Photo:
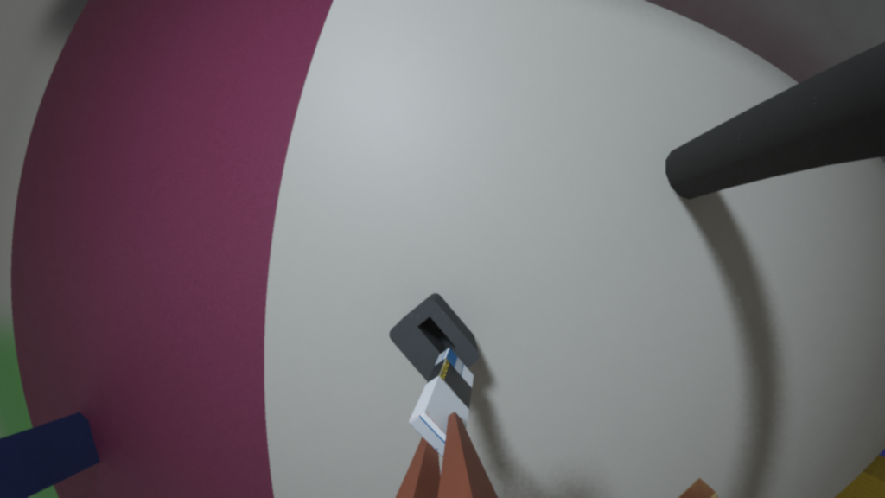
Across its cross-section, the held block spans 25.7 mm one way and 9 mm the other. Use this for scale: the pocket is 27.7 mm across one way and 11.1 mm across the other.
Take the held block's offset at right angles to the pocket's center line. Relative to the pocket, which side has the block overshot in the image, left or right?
Right

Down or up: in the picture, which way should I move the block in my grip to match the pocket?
up

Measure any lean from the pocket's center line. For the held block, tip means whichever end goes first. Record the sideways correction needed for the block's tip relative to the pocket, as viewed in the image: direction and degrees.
Left, 5°

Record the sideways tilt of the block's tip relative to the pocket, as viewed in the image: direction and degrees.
Right, 5°

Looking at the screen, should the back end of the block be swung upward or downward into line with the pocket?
upward

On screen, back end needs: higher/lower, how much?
Higher, 4°

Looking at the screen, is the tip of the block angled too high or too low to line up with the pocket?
Too high
